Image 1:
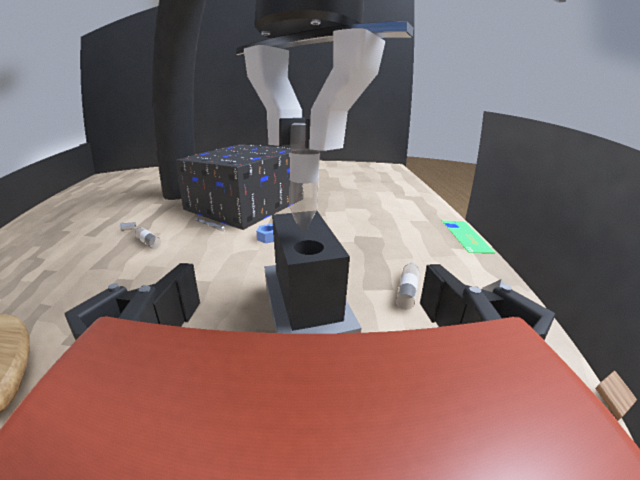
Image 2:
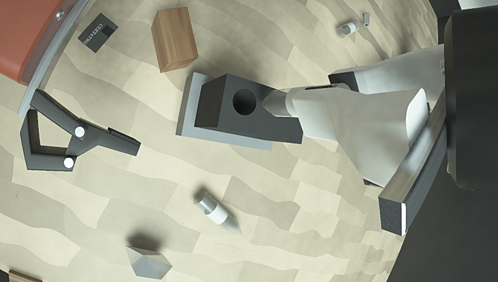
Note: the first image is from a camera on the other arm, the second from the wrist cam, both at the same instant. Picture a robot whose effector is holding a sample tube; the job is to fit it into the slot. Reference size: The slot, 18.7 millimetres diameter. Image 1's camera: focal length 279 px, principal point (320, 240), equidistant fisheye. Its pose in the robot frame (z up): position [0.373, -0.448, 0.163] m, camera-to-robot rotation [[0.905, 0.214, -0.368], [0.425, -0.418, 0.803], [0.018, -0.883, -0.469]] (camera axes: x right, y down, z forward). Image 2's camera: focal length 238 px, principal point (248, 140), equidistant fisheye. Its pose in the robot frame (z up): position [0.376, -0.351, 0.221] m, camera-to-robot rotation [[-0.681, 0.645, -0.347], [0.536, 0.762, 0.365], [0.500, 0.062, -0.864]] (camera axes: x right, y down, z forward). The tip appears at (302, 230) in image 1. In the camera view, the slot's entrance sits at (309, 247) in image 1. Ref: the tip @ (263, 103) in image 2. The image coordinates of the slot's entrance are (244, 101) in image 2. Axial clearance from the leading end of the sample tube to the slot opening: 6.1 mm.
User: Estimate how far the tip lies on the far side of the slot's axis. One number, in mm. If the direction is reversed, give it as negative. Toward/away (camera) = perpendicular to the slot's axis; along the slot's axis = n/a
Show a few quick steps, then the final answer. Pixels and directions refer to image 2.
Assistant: Image 2: tip at (263, 103), slot at (244, 101)
Image 1: tip at (302, 230), slot at (309, 247)
Let g be the gap along the axis, d the offset away from image 2's camera, and s the offset downward in image 2
s ≈ 3.1 mm
In image 2 it looks 12.9 mm out along the axis: 0.49 g + 0.87 d - 0.02 s = 12.9
In image 1 it looks 10.8 mm out along the axis: 0.87 g + 0.41 d + 0.28 s = 10.8
Solving: g = 6.0 mm, d = 11.5 mm
=> 11.5
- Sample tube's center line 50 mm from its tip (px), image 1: (305, 152)
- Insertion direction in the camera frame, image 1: [-0.02, 0.88, 0.47]
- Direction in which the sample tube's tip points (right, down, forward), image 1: [-0.04, 0.90, 0.43]
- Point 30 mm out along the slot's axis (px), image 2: (269, 98)
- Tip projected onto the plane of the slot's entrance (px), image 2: (259, 104)
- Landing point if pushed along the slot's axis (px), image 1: (303, 238)

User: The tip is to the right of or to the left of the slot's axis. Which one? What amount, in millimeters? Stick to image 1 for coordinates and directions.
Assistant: Left, 3.7 mm

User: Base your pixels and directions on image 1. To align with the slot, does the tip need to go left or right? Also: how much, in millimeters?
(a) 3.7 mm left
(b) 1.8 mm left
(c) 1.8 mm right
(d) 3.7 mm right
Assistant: d

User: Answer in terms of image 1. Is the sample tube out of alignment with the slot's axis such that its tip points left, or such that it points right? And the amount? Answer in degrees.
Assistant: Left, 2°
